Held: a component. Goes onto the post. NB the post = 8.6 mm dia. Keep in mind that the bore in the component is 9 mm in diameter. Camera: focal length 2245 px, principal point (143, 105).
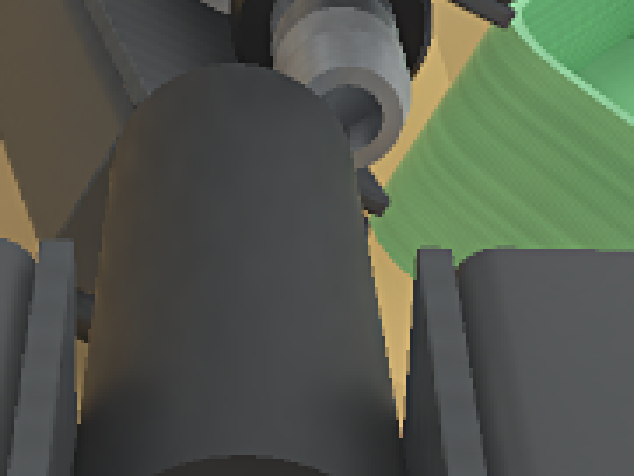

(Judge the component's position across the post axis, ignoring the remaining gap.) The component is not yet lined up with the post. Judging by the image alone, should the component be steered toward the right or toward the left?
Toward the right
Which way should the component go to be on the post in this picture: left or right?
right
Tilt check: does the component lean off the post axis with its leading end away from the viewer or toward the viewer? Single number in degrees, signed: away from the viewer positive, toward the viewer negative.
0
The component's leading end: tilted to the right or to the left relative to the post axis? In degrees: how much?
0°
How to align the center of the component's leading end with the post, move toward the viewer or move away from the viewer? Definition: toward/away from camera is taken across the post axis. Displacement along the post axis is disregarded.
Toward
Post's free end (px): (347, 118)
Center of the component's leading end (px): (232, 177)
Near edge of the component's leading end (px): (221, 62)
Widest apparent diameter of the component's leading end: 243 px
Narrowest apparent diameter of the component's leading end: 226 px
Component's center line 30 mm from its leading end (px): (237, 395)
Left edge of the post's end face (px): (293, 123)
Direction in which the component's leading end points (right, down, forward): [0.03, -0.31, 0.95]
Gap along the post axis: 3.8 mm
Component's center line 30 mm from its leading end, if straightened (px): (236, 394)
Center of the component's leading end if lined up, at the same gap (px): (351, 138)
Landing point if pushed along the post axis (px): (232, 156)
